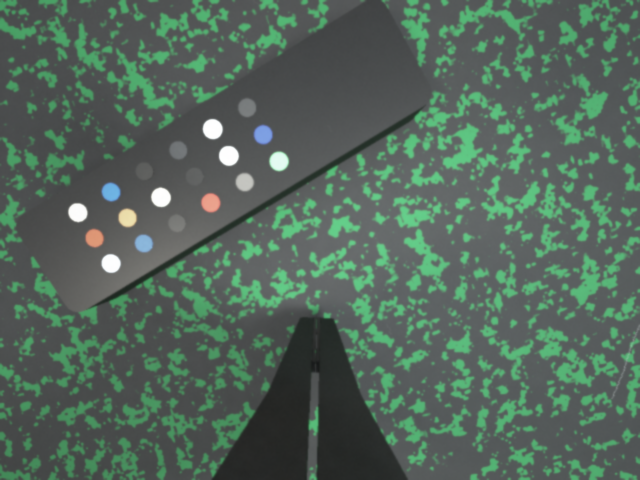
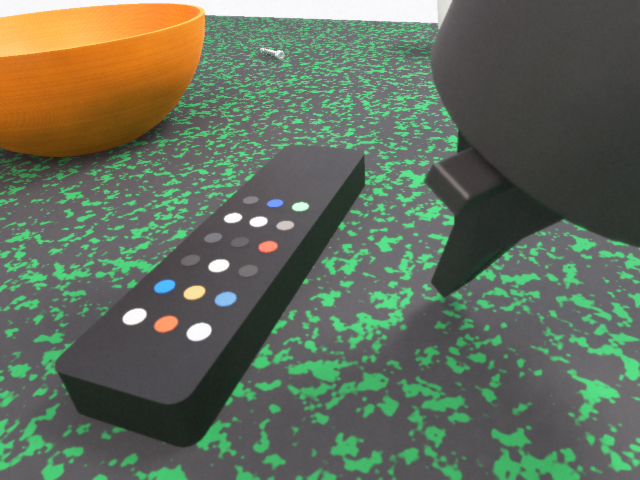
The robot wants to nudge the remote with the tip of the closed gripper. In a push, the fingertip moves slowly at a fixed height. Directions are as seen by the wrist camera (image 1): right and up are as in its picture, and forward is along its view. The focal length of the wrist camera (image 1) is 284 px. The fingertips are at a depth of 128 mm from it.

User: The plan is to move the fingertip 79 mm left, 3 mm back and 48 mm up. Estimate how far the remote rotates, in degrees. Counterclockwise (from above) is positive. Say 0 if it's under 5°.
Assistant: -19

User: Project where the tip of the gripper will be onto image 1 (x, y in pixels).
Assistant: [135, 214]

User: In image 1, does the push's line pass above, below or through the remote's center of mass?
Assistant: Below it

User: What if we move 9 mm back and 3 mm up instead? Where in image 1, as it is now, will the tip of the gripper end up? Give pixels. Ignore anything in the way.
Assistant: [317, 320]
